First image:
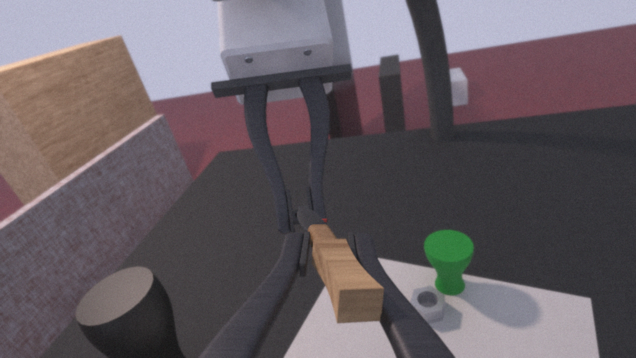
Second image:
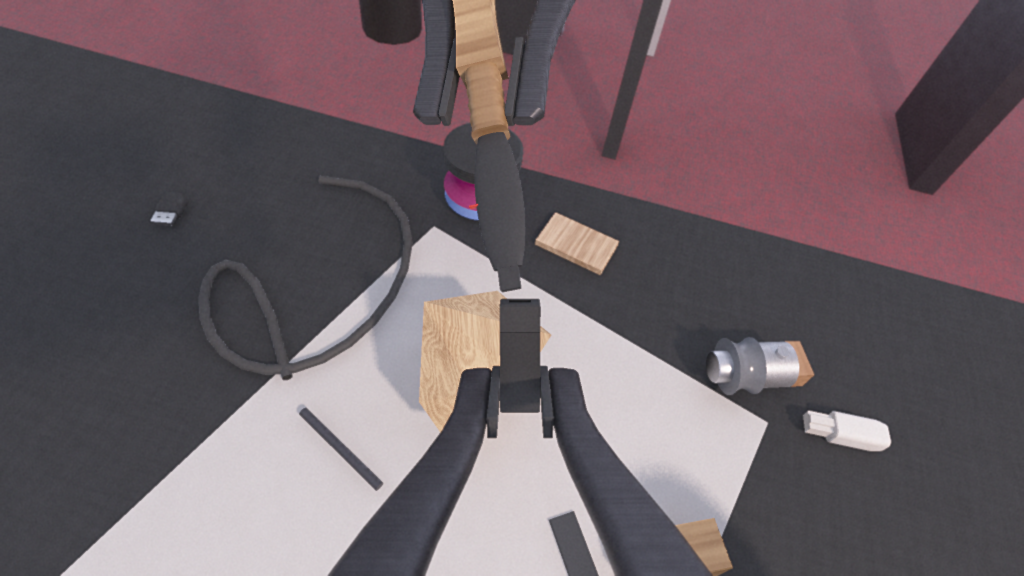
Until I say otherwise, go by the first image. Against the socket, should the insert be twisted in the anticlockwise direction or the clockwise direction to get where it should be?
anticlockwise
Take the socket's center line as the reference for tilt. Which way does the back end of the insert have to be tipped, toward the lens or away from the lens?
Away from the lens
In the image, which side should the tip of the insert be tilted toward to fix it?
Right
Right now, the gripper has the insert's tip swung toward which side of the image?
Left
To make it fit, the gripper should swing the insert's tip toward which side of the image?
Right
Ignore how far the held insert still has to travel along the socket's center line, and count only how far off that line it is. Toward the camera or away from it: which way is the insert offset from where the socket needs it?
Away
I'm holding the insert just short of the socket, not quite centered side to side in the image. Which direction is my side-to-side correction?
Leftward.
